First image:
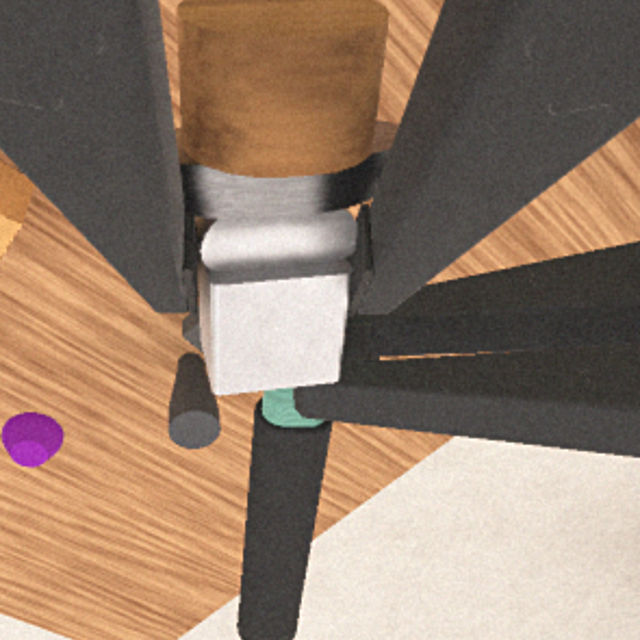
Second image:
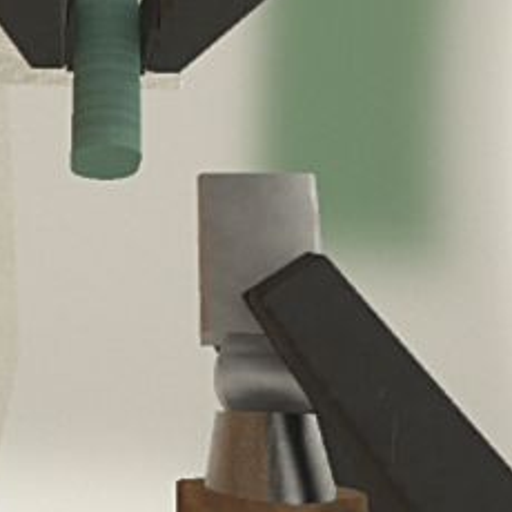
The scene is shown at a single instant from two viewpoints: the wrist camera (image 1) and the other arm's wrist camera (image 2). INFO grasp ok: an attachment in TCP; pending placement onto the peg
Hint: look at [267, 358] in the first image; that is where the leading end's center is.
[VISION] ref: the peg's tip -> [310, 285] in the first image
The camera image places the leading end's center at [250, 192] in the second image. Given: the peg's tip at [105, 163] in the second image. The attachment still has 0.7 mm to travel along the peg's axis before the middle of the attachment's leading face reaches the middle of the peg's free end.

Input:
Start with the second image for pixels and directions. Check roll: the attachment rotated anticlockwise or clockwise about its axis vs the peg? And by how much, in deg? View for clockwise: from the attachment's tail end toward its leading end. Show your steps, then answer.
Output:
Across its leading end, its midline runs from [196, 192] to [305, 192]
Matched to the peg, that would run from [197, 190] to [303, 195]
So it's rolled about 10° anticlockwise
Final answer: 10° anticlockwise
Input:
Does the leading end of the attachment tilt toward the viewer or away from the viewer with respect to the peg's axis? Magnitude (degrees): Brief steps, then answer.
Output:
If it were straight, the attachment would be seen about 73° from end-on
It's seen about 74° from end-on
Its tail end leans 74 - 73 = 1° away from the viewer, so its leading end points toward the viewer
Final answer: 1° toward
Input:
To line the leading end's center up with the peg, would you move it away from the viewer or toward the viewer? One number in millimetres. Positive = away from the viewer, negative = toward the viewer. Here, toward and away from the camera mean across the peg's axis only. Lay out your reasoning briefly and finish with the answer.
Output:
The second image: leading end at [250, 192], peg at [105, 163]
The first image: leading end at [267, 358], peg at [310, 285]
Let g be the gap along the axis, d the offset away from the second image's camera, and s the offset to the right in the second image
s ≈ 22.4 mm
In the second image it looks 4.4 mm out along the axis: 0.94 g + 0.33 d - 0.04 s = 4.4
In the first image it looks -6.1 mm across the axis (right is positive): -0.95 d + 0.32 s = -6.1
Solving: g = 0.7 mm, d = 14.0 mm
Final answer: -14.0
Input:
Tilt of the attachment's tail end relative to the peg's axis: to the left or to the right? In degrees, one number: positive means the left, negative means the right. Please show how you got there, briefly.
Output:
Leading end at [250, 192]
30 mm back along its center line: [262, 393]
If it were straight, that would be at [267, 393]
The difference has a component of 5.1 px to the left
At about 7.03 px/mm, that's 5.1 / 7.03 = 0.7 mm
Its tail end leans asin(0.7 / 30) = 1° that way, so its leading end points to the right
Final answer: 1
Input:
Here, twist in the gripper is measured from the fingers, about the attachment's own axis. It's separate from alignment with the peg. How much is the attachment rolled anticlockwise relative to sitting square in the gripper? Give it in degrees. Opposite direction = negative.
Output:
10
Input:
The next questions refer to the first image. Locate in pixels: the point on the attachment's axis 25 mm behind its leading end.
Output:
[272, 239]
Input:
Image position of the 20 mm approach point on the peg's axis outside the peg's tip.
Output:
[320, 200]
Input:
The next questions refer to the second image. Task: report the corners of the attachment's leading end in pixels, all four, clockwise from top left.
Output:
[196, 172], [316, 171], [297, 210], [196, 209]
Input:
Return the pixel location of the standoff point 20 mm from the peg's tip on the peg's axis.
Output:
[104, 300]
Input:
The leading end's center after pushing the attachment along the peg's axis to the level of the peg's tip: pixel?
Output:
[250, 188]
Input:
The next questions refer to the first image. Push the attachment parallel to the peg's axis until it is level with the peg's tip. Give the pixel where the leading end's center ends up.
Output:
[267, 360]
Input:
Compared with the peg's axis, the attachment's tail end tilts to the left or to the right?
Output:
Left
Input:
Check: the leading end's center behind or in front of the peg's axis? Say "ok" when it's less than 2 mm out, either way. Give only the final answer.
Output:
In front
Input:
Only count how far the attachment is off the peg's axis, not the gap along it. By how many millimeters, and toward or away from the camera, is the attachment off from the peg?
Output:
25.5 mm toward the camera.
